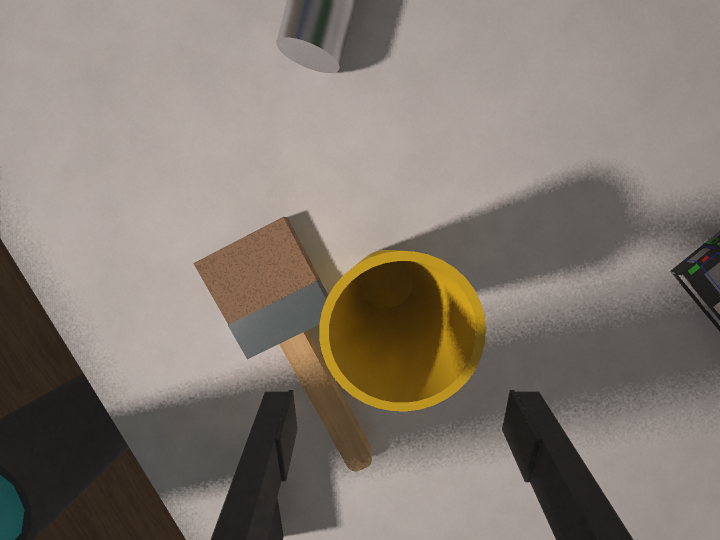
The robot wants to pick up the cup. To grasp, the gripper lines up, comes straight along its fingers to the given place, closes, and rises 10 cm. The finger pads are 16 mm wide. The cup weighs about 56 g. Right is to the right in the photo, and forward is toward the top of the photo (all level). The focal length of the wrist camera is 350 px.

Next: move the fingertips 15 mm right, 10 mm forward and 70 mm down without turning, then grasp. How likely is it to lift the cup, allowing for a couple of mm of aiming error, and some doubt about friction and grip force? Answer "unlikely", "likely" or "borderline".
unlikely

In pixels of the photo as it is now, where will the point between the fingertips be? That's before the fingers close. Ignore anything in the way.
(417, 315)

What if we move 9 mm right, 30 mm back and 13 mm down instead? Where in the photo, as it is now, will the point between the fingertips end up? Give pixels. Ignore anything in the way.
(421, 468)

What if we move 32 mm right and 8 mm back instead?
(502, 435)

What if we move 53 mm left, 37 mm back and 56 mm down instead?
(277, 416)

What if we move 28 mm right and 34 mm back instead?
(485, 509)

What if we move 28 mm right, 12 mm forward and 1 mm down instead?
(491, 370)

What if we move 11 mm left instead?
(364, 409)

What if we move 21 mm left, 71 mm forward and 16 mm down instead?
(334, 177)

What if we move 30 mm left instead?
(300, 408)
